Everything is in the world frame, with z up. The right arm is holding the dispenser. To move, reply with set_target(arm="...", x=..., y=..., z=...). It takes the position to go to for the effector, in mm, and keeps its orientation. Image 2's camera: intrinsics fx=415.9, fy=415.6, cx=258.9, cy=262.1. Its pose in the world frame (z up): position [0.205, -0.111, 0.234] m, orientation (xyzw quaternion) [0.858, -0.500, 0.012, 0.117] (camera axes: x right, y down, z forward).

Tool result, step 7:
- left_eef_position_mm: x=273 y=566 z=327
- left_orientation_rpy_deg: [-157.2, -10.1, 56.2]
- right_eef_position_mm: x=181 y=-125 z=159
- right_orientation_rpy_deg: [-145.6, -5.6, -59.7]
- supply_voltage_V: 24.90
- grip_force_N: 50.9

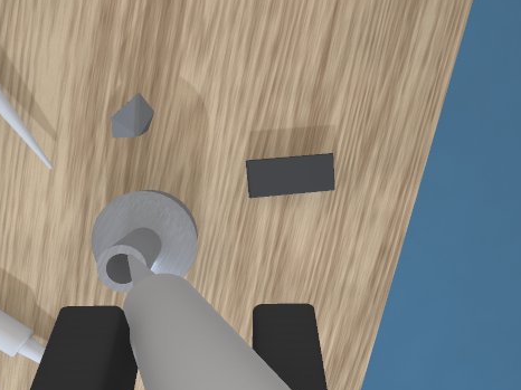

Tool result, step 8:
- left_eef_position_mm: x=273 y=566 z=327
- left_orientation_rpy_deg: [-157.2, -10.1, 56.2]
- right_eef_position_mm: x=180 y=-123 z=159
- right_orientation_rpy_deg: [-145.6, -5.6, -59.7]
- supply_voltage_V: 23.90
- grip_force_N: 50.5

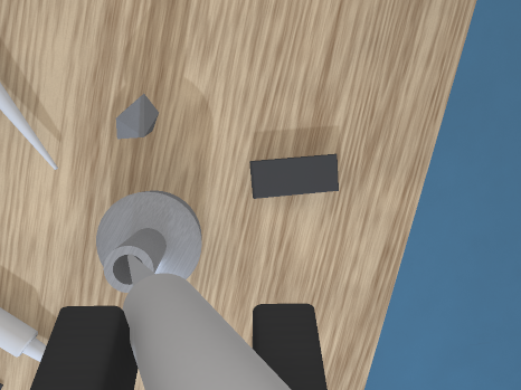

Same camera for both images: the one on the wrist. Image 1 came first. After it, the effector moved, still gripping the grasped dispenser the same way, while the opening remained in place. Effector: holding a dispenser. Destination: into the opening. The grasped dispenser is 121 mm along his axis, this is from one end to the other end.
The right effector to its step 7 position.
set_target(arm="right", x=181, y=-125, z=159)
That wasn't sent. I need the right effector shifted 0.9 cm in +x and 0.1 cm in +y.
set_target(arm="right", x=189, y=-122, z=159)
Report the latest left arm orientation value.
[-157.2, -10.1, 56.2]
